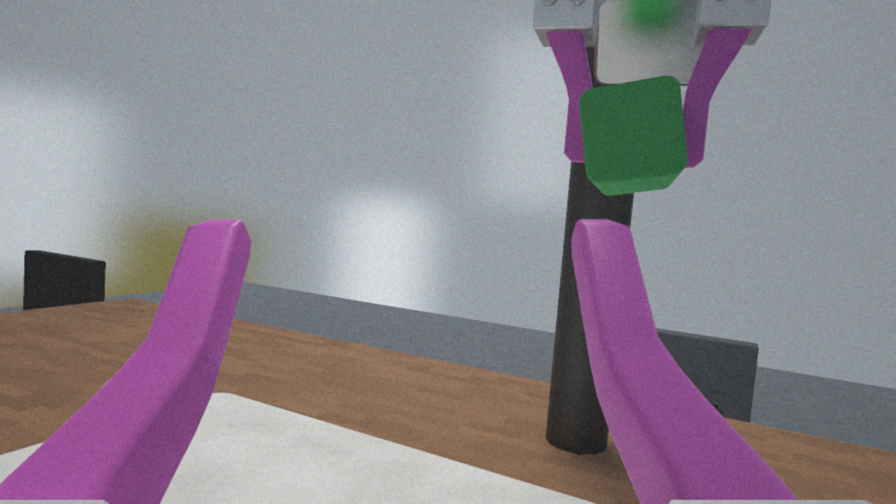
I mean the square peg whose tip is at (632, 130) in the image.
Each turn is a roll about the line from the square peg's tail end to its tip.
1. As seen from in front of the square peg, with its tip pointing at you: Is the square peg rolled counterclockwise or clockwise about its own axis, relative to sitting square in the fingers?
Counterclockwise
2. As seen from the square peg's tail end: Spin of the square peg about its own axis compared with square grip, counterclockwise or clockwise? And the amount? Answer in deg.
Clockwise, 11°
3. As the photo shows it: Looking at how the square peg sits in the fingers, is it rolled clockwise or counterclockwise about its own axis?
Counterclockwise
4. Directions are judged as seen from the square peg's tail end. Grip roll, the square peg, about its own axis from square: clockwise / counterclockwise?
Clockwise
